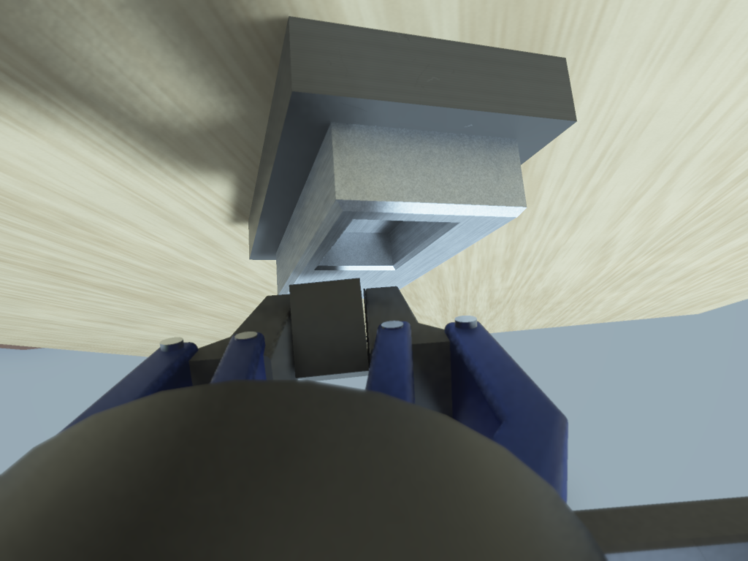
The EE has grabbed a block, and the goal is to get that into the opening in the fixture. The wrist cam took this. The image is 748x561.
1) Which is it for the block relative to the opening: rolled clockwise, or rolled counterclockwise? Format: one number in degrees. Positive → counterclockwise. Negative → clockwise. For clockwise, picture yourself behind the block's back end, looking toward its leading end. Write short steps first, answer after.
Across its leading end, its midline runs from (299, 298) to (361, 292)
Matched to the opening, that would run from (299, 296) to (360, 293)
So it's rolled about 17° counterclockwise
So: 17

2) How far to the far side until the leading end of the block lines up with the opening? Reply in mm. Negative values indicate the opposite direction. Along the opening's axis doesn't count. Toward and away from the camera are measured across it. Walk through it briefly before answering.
Leading end at (330, 295), opening at (377, 249)
Gap along the axis ≈ 11.1 mm
Pushed straight in, it lands at (328, 258)
Its miss has a component of 5.5 px to the far side
Scale that way ≈ 0.92 px/mm
Offset = 5.5 / 0.92 = 6.0 mm
So: -6.0

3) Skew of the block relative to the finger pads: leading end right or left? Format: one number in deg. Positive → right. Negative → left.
-2

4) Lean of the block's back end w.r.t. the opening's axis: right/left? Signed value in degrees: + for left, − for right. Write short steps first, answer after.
Leading end at (330, 295)
20 mm back along its center line: (336, 364)
If it were straight, that would be at (334, 364)
The difference has a component of 1.9 px right
At about 3.56 px/mm, that's 1.9 / 3.56 = 0.5 mm
Its back end leans asin(0.5 / 20) = 1° that way, so its leading end points left
So: -1

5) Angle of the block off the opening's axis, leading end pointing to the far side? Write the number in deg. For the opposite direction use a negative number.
0

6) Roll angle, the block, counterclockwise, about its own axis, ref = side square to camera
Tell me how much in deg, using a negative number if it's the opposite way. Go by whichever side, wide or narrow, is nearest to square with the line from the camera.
4
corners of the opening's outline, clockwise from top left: (356, 221), (453, 224), (393, 269), (318, 269)
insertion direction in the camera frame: [-0.08, -0.97, 0.21]
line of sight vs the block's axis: 79°
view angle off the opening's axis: 74°
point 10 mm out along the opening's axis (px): (380, 283)
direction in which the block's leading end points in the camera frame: [-0.10, -0.97, 0.21]
